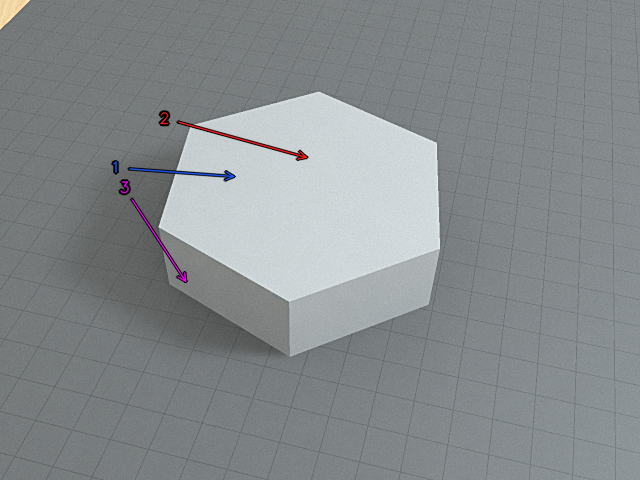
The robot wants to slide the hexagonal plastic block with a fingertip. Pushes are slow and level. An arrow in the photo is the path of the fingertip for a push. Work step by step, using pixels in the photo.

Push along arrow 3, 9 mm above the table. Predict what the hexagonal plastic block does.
Center of mass: [305, 212]
Path: [131, 199] to [185, 281]
Looking along the push, its line passes 40 mm right of the center of mass.
Pushing on the right turns it counterclockwise.
Answer: It slides, and turns counterclockwise by about 20° (seen from above).
